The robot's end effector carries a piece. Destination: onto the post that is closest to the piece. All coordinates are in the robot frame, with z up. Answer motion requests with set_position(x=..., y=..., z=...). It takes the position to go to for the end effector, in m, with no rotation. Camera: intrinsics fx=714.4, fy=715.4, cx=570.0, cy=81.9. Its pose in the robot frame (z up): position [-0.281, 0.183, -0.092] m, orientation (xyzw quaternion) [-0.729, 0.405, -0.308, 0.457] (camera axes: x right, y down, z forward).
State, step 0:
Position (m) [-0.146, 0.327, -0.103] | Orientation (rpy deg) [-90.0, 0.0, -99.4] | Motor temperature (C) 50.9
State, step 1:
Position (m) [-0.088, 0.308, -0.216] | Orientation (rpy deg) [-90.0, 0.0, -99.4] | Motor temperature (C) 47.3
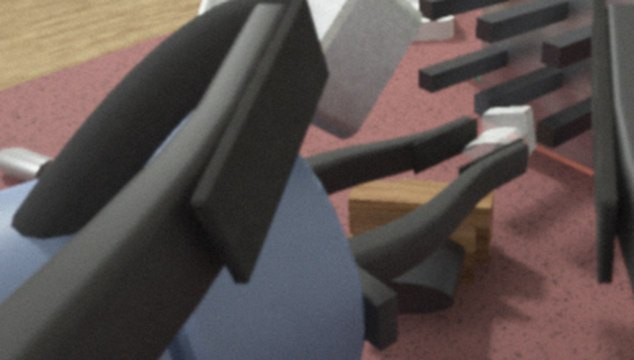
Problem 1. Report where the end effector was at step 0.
[-0.146, 0.327, -0.103]
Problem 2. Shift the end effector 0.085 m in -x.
set_position(x=-0.173, y=0.308, z=-0.216)
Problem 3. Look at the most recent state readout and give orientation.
[-90.0, 0.0, -99.4]
